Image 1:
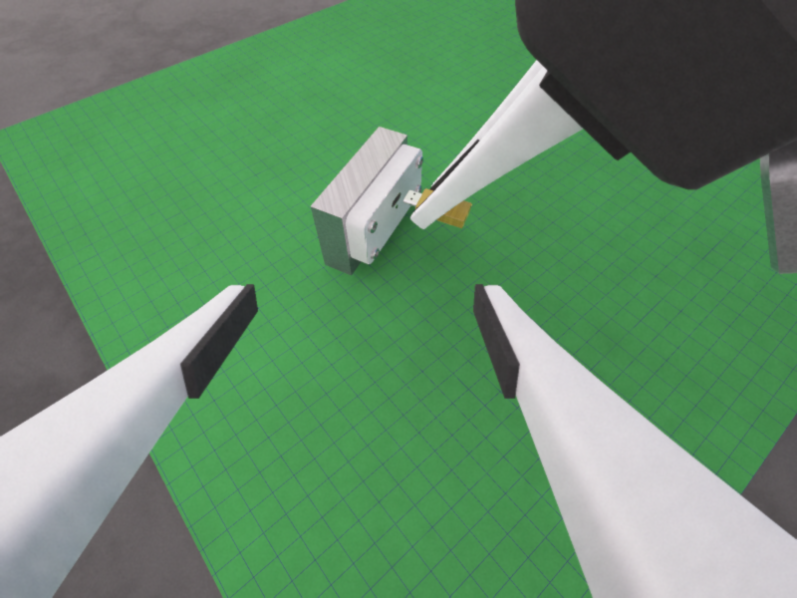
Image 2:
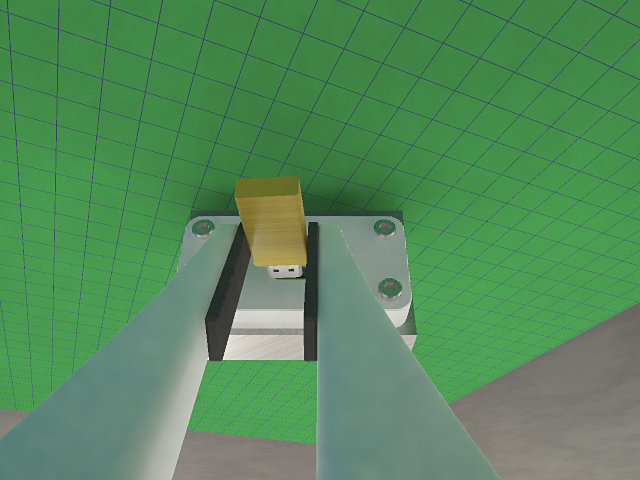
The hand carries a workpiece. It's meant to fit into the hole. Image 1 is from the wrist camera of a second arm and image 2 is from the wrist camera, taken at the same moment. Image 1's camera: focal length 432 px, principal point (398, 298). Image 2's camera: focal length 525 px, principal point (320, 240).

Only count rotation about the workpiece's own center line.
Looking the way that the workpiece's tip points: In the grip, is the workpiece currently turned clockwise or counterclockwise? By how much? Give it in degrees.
0.1 degrees clockwise
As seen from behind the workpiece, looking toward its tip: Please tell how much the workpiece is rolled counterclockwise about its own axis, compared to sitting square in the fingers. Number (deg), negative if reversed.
-0.1
